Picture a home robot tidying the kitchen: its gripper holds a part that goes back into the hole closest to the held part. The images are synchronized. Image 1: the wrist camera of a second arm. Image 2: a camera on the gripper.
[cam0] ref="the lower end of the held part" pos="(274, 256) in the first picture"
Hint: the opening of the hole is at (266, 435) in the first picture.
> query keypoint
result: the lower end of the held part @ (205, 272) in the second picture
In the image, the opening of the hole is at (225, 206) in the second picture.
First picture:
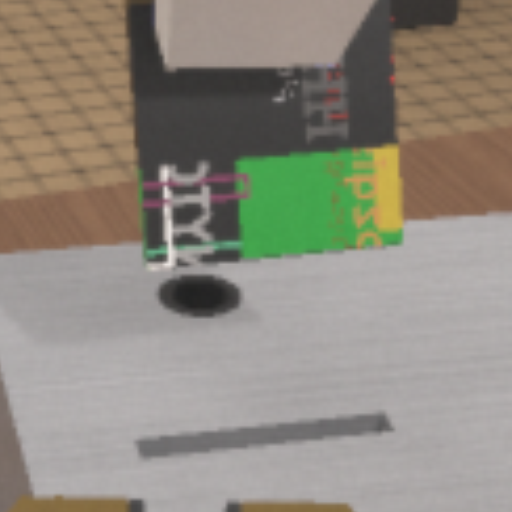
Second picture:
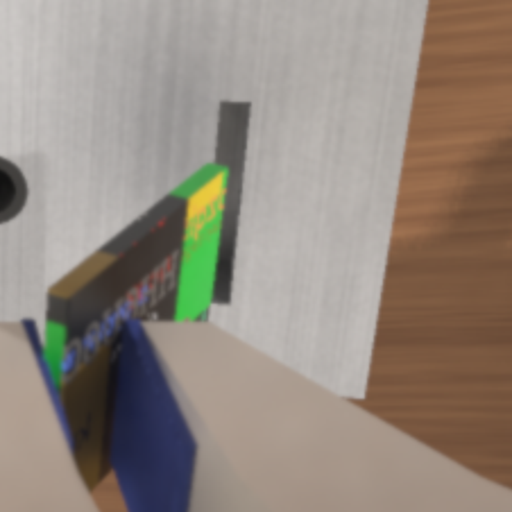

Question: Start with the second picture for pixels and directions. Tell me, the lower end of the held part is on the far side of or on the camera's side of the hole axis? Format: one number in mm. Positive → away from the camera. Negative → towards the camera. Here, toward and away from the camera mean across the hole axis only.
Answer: -0.2
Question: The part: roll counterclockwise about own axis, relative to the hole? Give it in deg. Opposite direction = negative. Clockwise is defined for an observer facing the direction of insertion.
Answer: -2
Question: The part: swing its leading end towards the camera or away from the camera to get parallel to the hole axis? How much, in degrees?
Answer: away, 1 degree
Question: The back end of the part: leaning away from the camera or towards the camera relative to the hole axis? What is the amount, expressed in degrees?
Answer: away, 1 degree
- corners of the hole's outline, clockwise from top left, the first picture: (134, 439), (384, 412), (395, 431), (141, 459)
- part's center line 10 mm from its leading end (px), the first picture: (267, 146)
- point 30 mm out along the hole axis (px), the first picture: (284, 150)
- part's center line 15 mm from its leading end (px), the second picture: (139, 333)
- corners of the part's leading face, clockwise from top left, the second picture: (208, 161), (229, 166), (201, 374), (183, 368)
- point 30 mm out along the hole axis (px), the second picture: (217, 327)
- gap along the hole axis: 18.6 mm
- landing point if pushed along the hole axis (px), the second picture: (211, 203)
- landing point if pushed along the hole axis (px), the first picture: (263, 426)
